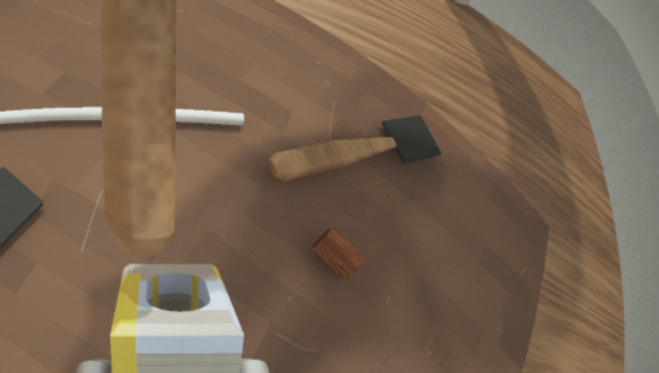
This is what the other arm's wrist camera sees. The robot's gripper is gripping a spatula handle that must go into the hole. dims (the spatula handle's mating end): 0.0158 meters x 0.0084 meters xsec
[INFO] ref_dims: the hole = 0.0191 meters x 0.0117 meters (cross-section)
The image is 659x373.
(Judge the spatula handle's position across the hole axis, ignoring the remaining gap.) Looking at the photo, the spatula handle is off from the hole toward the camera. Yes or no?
Yes
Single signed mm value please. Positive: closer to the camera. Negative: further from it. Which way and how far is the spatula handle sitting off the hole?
6.6
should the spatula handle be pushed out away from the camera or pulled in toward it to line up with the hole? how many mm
pushed out away from the camera, 6.6 mm
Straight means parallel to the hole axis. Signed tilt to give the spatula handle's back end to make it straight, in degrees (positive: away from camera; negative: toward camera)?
+3°
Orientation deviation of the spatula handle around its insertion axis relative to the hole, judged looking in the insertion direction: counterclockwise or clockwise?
counterclockwise
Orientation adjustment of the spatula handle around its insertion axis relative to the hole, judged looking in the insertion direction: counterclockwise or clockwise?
clockwise
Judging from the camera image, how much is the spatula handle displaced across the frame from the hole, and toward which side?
6.9 mm toward the left
